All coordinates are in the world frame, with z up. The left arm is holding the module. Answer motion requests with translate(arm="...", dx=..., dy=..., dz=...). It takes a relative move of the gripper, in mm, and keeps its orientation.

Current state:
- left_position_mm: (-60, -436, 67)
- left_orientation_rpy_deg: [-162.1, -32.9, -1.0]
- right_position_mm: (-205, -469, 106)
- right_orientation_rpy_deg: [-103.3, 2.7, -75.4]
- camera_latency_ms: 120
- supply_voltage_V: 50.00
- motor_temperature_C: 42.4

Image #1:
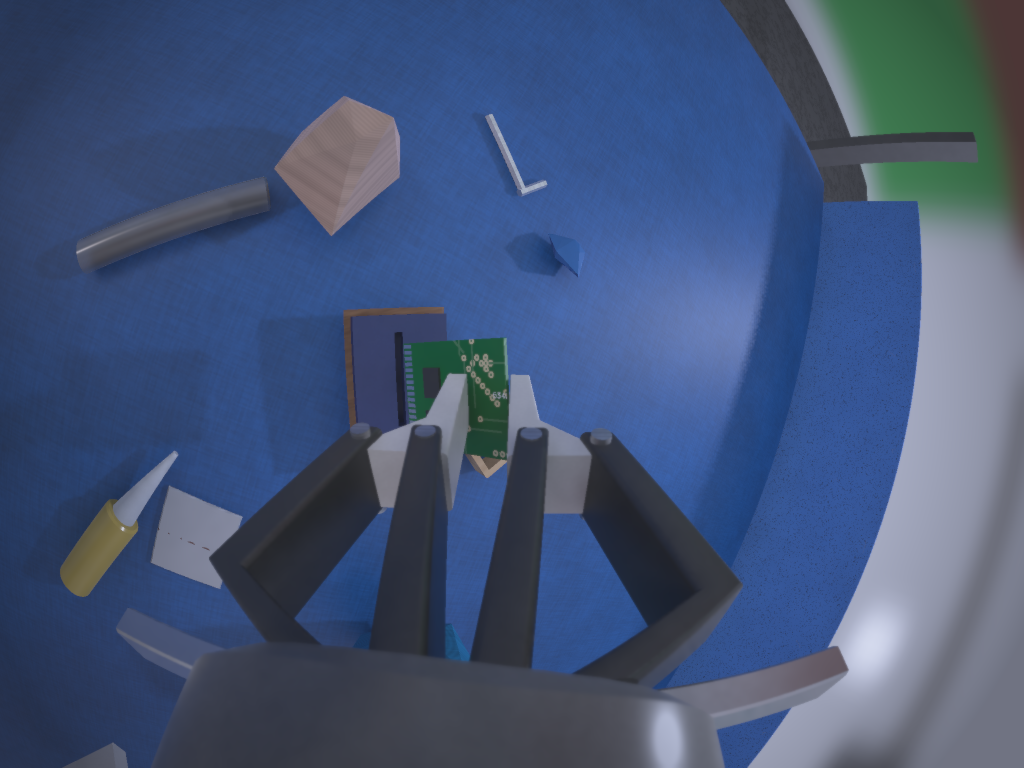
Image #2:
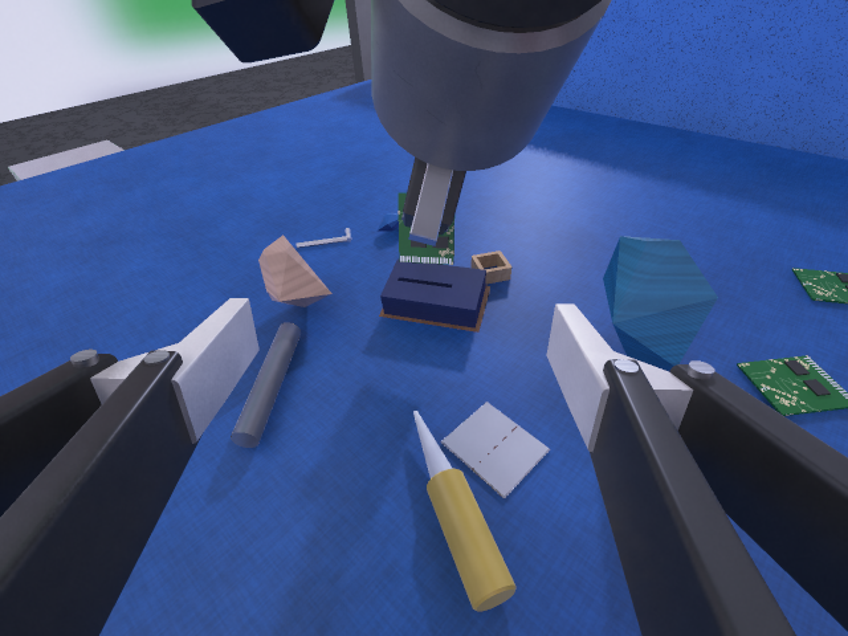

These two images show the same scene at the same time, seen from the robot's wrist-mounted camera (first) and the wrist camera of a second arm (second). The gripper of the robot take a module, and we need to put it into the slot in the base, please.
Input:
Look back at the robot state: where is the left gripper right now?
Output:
(-60, -436, 67)
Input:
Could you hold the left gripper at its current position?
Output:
translate(arm="left", dx=0, dy=0, dz=0)
